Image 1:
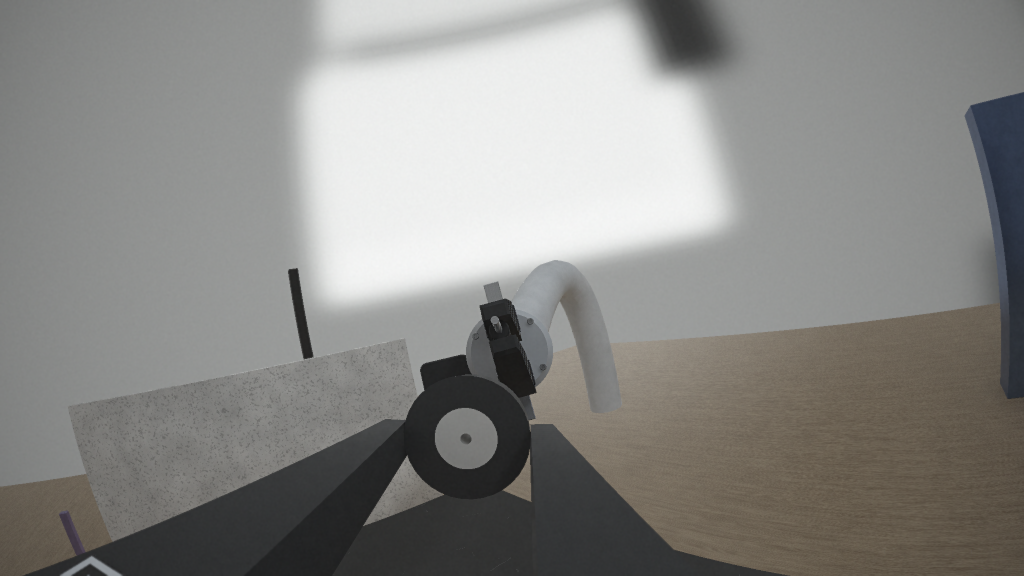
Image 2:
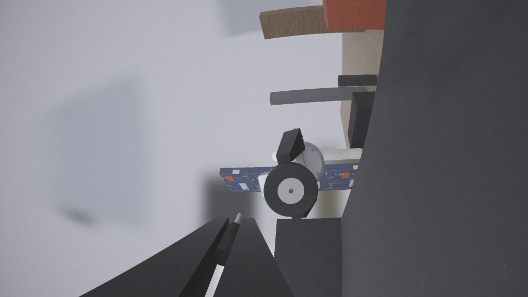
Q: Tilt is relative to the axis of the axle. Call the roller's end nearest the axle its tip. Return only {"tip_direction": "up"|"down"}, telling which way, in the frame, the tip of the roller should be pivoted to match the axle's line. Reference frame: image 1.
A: {"tip_direction": "down"}
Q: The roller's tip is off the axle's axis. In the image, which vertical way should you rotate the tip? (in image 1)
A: Down
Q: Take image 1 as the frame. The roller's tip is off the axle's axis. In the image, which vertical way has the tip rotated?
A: Up
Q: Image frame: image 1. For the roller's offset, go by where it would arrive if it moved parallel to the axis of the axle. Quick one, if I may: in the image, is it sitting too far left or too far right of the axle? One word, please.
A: left
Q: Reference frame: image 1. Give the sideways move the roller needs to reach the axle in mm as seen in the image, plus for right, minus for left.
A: +7 mm
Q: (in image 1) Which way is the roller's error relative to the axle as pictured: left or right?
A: Left
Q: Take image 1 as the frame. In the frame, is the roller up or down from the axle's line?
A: It's down from the line in the frame.
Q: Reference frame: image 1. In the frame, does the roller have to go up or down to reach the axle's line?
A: It has to go up in the frame.
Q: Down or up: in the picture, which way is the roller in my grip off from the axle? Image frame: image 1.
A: down
